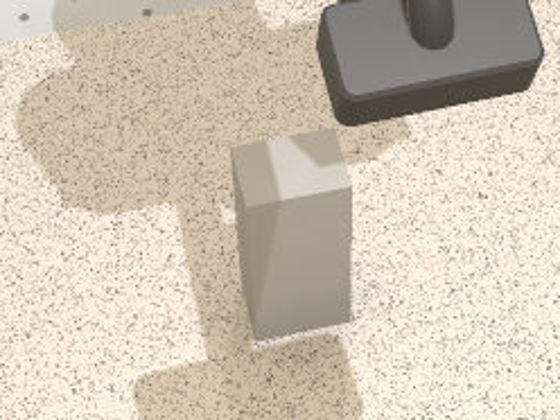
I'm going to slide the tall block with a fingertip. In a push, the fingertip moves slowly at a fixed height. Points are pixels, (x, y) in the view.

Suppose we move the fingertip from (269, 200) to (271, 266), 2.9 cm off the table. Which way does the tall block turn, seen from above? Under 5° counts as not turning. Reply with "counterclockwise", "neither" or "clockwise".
counterclockwise
